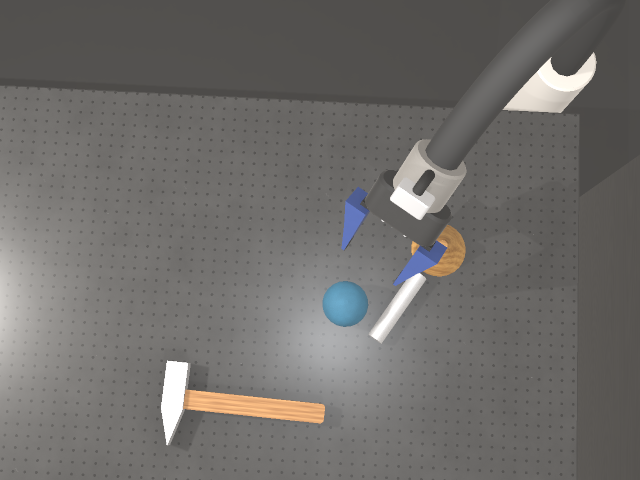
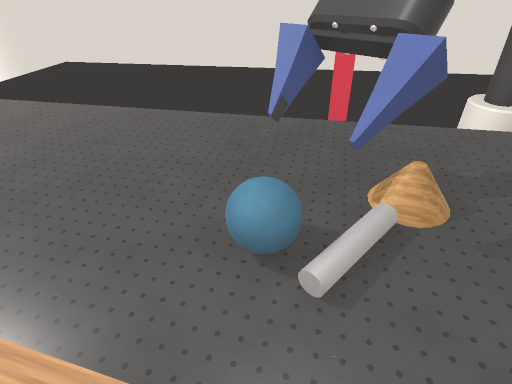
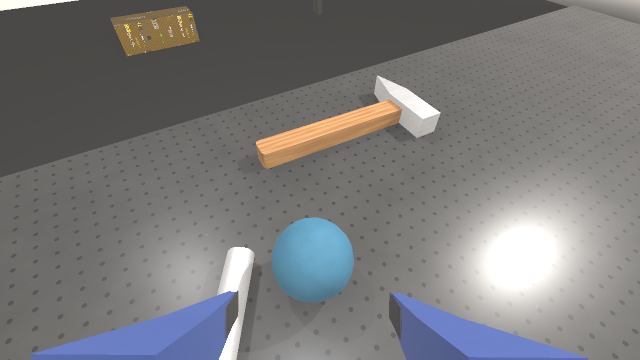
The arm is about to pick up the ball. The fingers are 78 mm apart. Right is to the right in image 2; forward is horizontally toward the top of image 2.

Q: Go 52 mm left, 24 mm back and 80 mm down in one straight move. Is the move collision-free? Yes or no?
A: No
